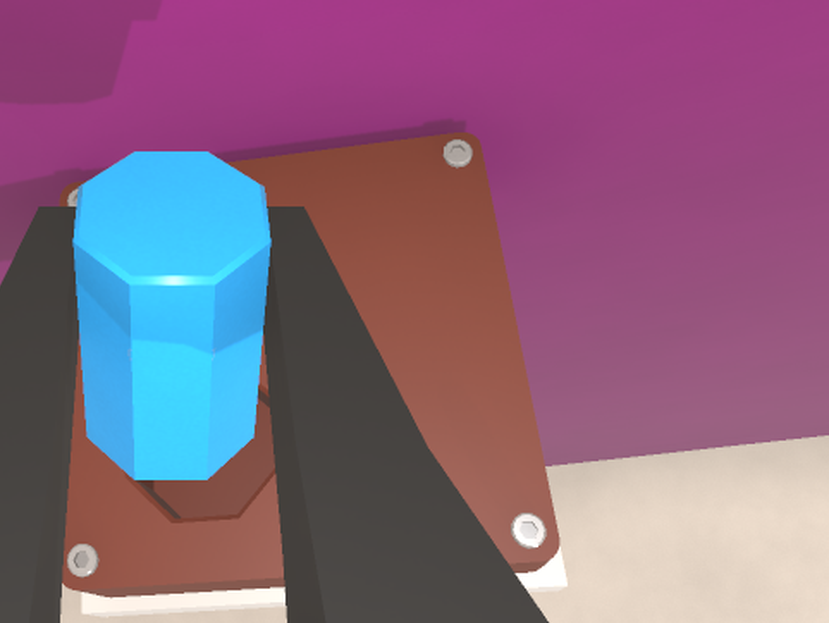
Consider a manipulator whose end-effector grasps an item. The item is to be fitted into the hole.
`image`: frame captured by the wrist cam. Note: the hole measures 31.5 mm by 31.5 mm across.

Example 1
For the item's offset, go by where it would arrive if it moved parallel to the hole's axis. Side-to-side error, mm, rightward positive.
2.5 mm
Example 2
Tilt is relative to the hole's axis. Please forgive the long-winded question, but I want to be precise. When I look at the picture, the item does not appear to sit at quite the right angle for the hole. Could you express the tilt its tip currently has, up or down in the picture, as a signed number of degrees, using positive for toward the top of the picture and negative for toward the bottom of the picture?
-24.8°
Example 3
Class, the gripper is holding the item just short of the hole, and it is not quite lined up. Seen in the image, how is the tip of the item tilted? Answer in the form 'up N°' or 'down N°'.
down 24.8°
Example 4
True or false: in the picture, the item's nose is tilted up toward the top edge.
False
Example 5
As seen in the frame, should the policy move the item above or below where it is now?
Above
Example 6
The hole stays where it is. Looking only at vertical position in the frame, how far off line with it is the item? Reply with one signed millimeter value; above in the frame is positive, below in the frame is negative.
-3.4 mm
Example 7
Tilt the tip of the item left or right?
Right
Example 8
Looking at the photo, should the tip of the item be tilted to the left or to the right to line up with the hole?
To the right.
